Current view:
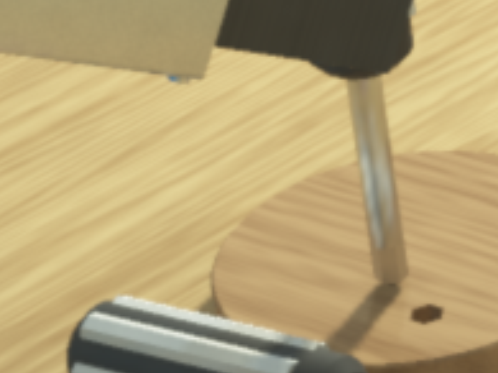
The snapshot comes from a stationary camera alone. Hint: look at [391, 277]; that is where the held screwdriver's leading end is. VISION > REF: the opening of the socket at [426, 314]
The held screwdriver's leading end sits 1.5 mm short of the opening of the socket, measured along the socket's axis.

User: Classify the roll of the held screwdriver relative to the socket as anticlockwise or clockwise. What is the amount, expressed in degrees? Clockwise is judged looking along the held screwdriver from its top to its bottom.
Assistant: Unclear from this view: probably between 39° clockwise and 8° clockwise. A closer look or another angle would help.

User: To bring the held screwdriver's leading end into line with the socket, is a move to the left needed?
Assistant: No

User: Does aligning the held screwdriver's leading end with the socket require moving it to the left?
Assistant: No

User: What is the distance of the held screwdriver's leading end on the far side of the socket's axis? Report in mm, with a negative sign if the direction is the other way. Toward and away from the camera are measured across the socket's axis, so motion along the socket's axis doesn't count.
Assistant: 14.6
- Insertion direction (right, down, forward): [0.05, 0.82, 0.57]
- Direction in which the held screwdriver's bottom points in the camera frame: [0.04, 0.84, 0.54]
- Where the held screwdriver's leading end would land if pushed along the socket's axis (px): [392, 283]
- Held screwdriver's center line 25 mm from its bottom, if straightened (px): [376, 183]
